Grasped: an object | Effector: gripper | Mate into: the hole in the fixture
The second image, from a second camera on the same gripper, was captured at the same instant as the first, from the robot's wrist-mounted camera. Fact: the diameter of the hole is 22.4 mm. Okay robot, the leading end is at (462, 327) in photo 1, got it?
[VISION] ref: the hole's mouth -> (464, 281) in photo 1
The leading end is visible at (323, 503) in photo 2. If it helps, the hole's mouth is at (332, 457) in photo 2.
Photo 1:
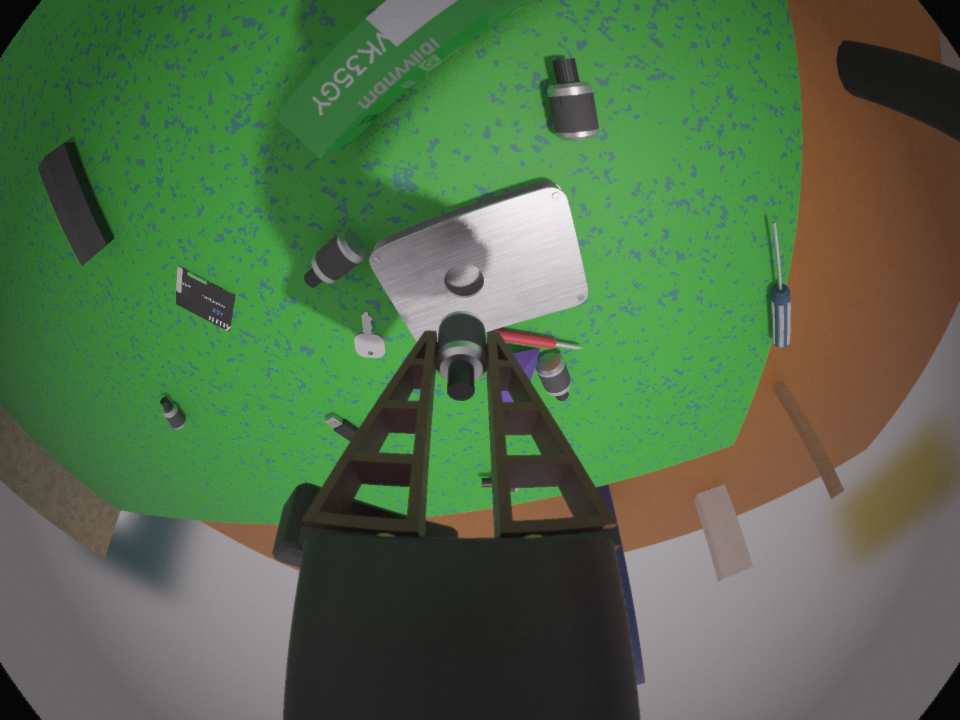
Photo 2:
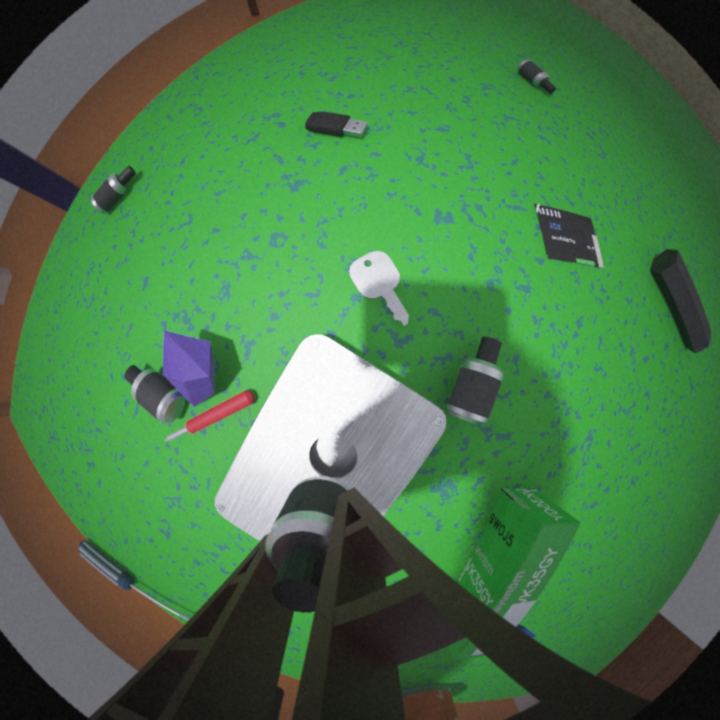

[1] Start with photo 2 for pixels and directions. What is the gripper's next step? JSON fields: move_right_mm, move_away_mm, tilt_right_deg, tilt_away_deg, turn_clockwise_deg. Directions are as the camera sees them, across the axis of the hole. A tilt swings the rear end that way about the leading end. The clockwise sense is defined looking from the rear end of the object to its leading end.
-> {"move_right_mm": -1.0, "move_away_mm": -0.1, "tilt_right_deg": 0, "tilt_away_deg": 0, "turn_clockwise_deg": 0}
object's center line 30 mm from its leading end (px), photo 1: (461, 373)
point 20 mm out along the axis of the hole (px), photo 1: (463, 301)
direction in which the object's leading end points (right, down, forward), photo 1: [-0.03, -0.68, 0.73]
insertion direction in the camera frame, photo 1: [-0.03, -0.68, 0.73]
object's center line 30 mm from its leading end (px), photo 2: (307, 566)
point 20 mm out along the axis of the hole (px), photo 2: (327, 474)
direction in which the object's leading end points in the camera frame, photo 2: [0.00, 0.00, 1.00]
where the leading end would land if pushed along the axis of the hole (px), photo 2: (334, 458)
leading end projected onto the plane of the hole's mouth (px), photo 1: (463, 280)
